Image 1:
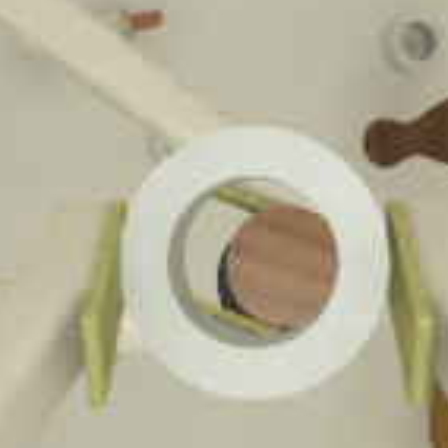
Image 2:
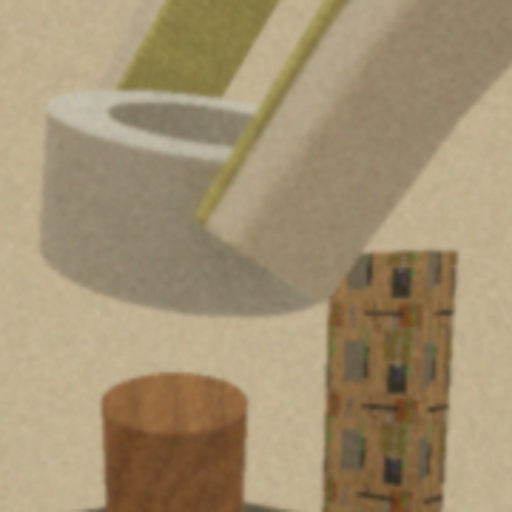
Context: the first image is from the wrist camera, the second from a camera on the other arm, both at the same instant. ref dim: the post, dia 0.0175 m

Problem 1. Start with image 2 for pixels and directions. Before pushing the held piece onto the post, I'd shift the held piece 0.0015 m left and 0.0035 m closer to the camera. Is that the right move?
No. That move goes the wrong way. Tilt the held piece's back end 8° left, pivoting on its leading end. Move the held piece 0.0015 m left and 0.0035 m farther from the camera. Then guide it straight on.
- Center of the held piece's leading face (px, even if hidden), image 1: (260,257)
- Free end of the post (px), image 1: (286,265)
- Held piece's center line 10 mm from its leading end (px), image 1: (254,260)
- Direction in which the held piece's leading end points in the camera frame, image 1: [0.11, 0.03, 0.99]
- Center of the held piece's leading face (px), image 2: (187,261)
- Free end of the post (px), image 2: (174,401)
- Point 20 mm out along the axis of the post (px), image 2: (174,231)
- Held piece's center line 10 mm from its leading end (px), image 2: (201,165)
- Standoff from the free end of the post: 0.0177 m
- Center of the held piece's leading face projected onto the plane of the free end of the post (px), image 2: (186,413)
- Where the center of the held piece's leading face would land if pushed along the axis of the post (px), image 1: (260,265)
